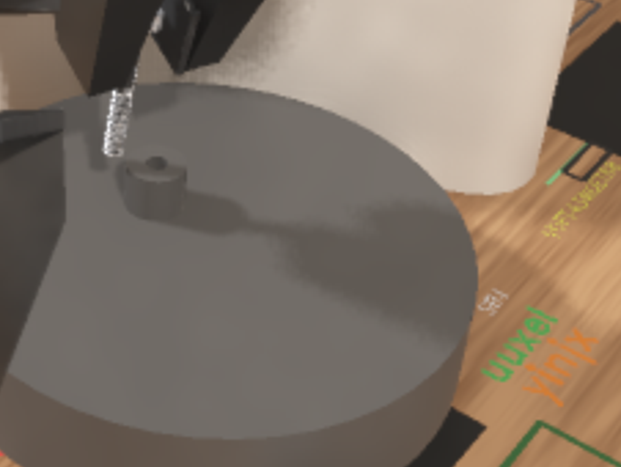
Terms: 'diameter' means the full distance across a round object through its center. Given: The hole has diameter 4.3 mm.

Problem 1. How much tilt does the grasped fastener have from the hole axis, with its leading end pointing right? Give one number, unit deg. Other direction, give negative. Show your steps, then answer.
Leading end at [113, 152]
10 mm back along its center line: [121, 104]
If it were straight, that would be at [115, 109]
The difference has a component of 5.7 px right
At about 5.37 px/mm, that's 5.7 / 5.37 = 1.1 mm
Its top leans asin(1.1 / 10) = 6° that way, so its leading end points left
Answer: -6
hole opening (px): [156, 163]
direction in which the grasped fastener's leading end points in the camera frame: [-0.14, 0.91, 0.38]
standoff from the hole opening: 2.5 mm
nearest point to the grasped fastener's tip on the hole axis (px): [157, 152]
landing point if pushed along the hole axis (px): [112, 163]
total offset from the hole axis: 8.4 mm
